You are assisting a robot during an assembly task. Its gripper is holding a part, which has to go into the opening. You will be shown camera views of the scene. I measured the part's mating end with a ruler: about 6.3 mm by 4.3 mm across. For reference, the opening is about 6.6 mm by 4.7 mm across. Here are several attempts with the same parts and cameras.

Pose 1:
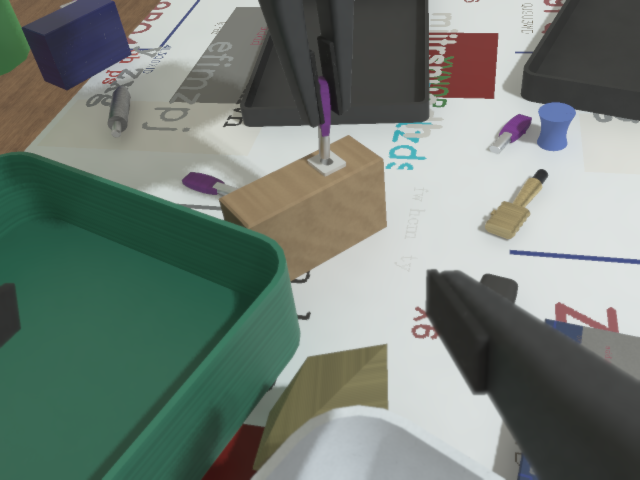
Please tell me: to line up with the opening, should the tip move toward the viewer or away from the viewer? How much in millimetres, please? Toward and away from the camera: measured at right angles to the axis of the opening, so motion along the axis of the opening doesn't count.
Away, 1.1 mm

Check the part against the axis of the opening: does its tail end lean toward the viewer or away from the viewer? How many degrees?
Away, 3°

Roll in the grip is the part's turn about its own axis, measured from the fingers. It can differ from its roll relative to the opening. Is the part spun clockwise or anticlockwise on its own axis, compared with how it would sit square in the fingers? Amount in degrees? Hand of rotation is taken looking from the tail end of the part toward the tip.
Clockwise, 21°

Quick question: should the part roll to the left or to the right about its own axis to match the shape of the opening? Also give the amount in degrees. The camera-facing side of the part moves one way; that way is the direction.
Right, 21°

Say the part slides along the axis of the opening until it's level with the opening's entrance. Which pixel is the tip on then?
(325, 162)

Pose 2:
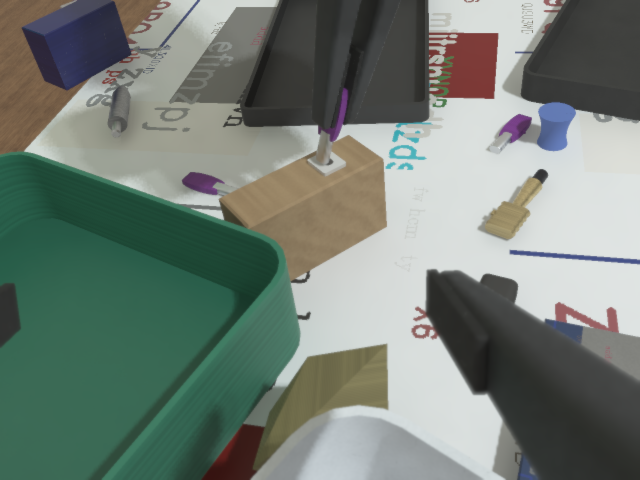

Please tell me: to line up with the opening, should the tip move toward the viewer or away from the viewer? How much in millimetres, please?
Away, 1.2 mm

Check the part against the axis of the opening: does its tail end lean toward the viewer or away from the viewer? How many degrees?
Away, 3°

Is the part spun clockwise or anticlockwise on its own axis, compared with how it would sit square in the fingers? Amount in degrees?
Anticlockwise, 9°

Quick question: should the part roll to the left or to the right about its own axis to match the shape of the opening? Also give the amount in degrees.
Left, 13°

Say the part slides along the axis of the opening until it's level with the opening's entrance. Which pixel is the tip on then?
(322, 163)

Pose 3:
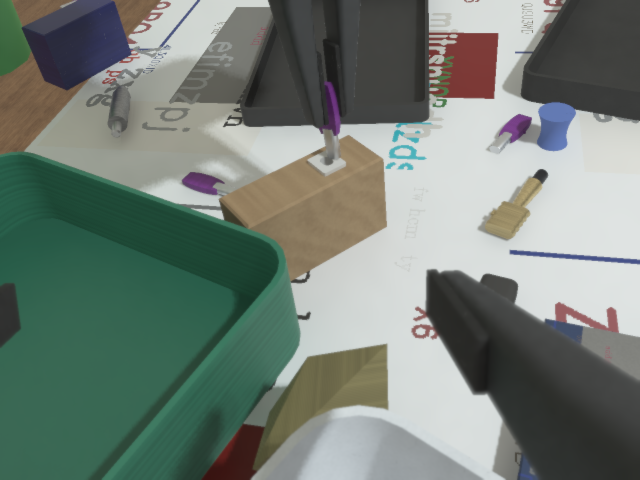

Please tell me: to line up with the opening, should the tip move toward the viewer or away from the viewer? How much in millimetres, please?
Toward, 2.1 mm

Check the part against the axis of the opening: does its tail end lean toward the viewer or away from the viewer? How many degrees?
Away, 5°

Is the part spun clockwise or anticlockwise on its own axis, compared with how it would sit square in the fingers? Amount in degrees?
Anticlockwise, 24°

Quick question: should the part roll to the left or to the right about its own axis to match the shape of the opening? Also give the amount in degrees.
Left, 24°

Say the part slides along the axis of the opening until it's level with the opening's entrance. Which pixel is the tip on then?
(334, 157)

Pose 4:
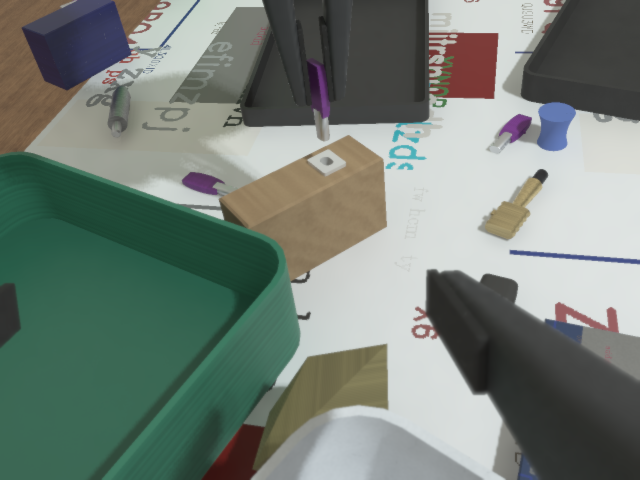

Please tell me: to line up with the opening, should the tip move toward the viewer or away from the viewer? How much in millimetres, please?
Toward, 0.1 mm

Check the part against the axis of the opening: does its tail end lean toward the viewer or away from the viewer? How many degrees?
0°

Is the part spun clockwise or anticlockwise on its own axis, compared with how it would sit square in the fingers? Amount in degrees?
Anticlockwise, 27°

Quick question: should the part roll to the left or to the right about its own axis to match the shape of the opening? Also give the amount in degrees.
0°

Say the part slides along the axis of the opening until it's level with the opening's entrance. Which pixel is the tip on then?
(326, 160)

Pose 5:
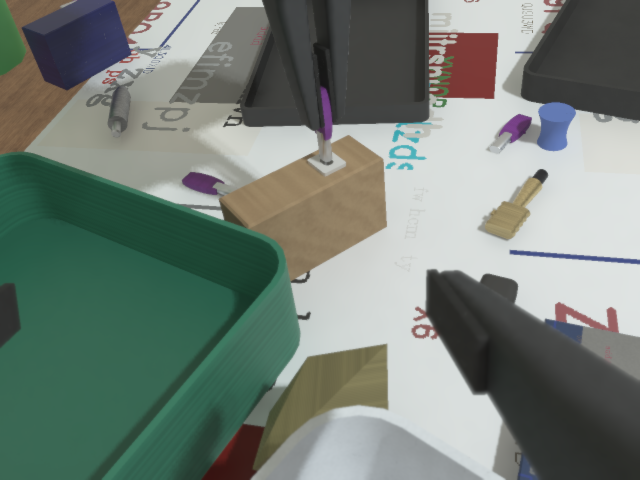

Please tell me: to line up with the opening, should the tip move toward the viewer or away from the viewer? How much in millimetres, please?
0.0 mm

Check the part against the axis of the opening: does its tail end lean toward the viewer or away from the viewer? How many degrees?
0°

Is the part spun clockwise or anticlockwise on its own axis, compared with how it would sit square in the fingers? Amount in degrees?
0°

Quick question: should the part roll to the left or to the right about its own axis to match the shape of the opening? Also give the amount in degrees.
0°

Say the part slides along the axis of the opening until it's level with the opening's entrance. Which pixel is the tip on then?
(326, 161)

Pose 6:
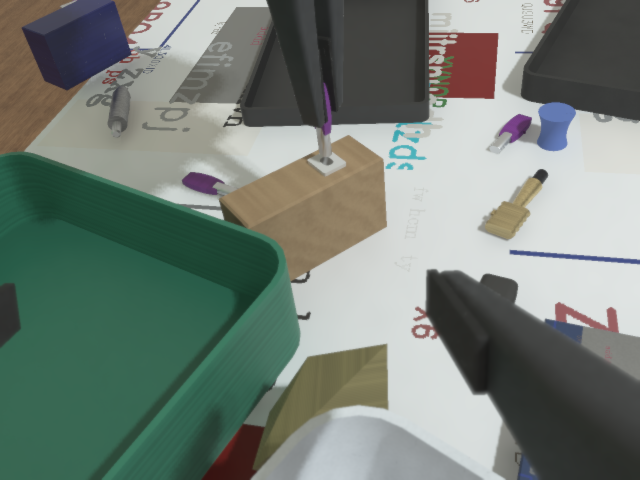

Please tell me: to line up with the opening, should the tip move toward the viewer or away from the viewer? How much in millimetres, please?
Away, 0.1 mm

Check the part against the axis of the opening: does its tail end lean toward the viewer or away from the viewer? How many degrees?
0°

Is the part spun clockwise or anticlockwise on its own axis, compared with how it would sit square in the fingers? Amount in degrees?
Clockwise, 26°

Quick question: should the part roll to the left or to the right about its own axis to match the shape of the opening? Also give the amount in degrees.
0°

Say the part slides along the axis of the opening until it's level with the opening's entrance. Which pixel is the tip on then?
(326, 161)

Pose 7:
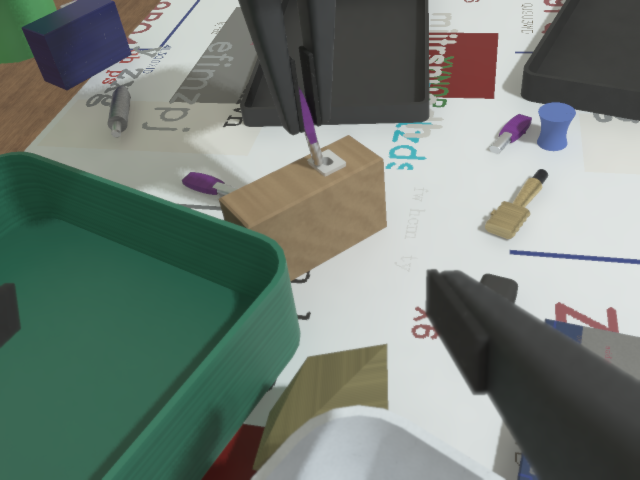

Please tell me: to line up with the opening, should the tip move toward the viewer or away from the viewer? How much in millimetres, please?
Away, 1.8 mm

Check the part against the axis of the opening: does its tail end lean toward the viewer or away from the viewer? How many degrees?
Away, 2°

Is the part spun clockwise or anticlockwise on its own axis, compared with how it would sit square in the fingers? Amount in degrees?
Clockwise, 12°

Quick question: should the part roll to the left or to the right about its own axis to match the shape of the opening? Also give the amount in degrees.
Right, 19°

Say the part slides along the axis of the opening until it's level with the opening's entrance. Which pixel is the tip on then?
(318, 164)

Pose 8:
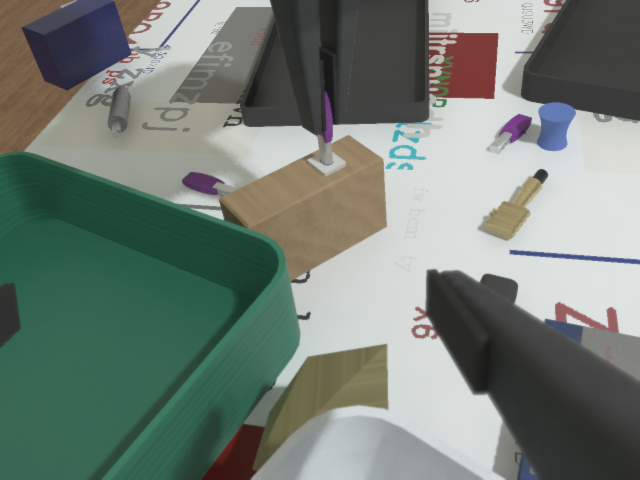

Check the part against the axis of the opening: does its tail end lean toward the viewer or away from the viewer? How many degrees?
0°

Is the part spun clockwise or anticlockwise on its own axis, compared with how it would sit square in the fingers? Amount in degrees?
Clockwise, 8°

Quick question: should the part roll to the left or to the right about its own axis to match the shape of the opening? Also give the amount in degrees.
0°

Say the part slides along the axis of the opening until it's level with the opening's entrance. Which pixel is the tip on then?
(326, 161)
